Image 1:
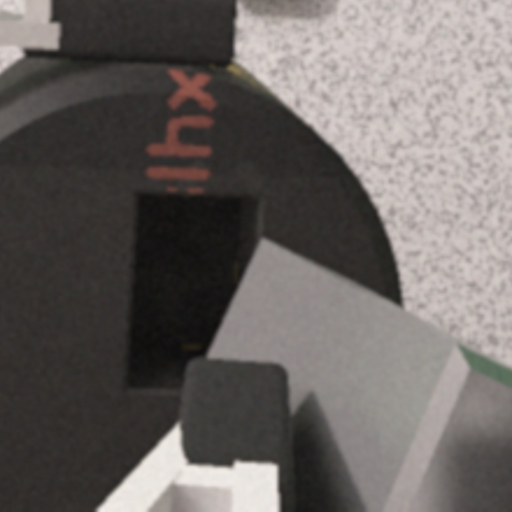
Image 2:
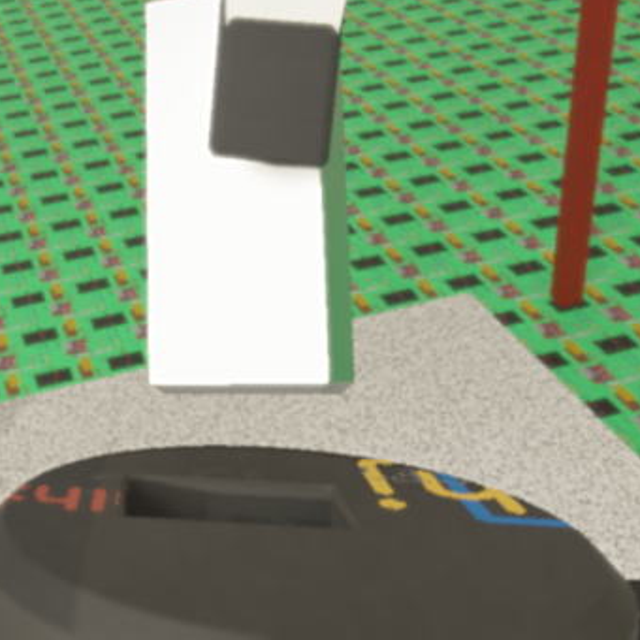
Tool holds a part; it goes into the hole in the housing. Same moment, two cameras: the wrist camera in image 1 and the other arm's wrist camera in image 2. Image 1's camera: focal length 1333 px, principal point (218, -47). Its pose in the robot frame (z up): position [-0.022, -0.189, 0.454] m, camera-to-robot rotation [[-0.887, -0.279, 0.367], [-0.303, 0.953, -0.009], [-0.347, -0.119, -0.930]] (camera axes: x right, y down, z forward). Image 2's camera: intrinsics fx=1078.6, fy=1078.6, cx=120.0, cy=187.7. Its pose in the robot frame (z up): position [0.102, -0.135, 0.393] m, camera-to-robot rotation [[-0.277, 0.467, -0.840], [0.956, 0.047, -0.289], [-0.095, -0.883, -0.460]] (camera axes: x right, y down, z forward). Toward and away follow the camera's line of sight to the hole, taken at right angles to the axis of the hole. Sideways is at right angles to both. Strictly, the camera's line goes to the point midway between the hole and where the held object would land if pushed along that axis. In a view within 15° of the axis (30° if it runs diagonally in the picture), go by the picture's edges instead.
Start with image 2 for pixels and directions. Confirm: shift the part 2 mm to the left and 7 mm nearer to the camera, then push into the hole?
No. Swing the part's tail end 4° to the right and 11° nearer to the camera, pivoting on its tip. Roll it 24° anticlockwise, as seen from its tail end. Then make that move, and push it straight in.
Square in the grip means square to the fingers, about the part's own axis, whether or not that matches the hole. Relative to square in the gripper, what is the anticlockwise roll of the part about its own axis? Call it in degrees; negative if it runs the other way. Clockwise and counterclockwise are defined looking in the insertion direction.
-23
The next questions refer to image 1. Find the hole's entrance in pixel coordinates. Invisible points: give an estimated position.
(193, 293)
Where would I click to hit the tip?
(262, 341)
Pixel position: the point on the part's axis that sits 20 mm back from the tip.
(338, 398)
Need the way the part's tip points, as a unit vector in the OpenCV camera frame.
[-0.31, 0.02, 0.95]
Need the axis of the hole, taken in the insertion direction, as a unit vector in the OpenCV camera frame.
[-0.10, -0.02, 0.99]
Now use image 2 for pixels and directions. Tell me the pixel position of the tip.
(253, 394)
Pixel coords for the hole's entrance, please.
(233, 499)
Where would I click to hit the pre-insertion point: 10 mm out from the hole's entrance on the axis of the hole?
(237, 399)
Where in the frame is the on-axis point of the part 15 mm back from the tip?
(249, 252)
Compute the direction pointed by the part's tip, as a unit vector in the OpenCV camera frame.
[0.00, 0.98, -0.19]
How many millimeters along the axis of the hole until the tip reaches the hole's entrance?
9 mm
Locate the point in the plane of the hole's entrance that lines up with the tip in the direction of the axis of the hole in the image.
(249, 482)
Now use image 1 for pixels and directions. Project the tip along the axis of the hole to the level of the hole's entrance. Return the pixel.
(251, 314)
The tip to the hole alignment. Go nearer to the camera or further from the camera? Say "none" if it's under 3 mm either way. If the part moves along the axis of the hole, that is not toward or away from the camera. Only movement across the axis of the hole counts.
Nearer
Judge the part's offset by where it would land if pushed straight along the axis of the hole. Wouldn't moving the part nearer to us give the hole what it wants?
Yes
